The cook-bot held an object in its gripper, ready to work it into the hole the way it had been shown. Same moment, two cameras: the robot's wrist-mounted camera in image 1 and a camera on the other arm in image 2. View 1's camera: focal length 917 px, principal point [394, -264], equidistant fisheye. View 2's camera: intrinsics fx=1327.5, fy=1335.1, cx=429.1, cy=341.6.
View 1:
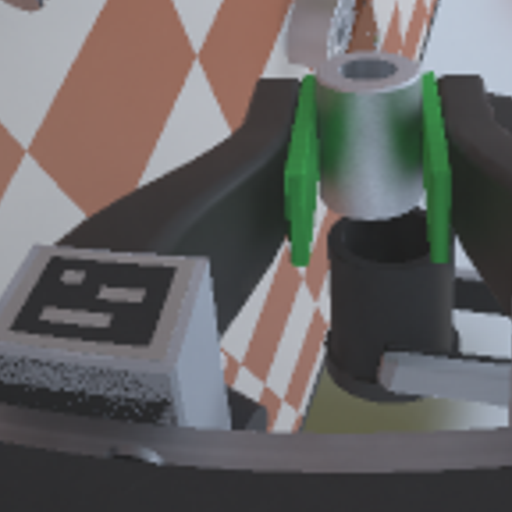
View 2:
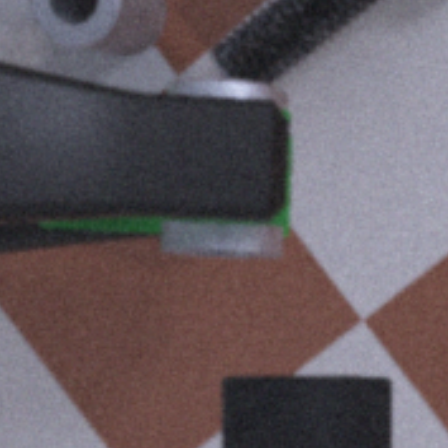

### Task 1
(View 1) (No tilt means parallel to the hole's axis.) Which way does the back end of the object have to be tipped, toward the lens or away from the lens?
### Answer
Toward the lens
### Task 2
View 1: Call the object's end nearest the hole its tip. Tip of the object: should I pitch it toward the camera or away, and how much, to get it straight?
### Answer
Away, 2°
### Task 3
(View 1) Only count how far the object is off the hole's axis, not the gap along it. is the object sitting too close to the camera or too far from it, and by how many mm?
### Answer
too close to the camera, 12 mm
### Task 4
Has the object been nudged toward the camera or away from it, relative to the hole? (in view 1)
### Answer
Toward it
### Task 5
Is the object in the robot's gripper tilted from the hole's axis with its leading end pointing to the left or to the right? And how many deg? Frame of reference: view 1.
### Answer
1° right
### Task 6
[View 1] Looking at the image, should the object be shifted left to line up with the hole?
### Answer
No
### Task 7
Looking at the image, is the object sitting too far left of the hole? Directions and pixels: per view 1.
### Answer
Yes
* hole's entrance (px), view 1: [391, 235]
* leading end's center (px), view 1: [371, 193]
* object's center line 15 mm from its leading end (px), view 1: [369, 110]
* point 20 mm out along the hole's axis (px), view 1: [390, 140]
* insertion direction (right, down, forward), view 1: [0.01, 1.00, 0.06]
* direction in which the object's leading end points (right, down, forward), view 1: [0.02, 1.00, 0.03]
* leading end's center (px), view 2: [221, 253]
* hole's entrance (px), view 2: [307, 377]
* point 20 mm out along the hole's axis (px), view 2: [309, 226]
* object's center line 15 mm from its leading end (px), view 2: [226, 141]
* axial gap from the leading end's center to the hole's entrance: 16 mm
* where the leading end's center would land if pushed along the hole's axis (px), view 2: [220, 376]
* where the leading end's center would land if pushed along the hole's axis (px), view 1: [373, 273]
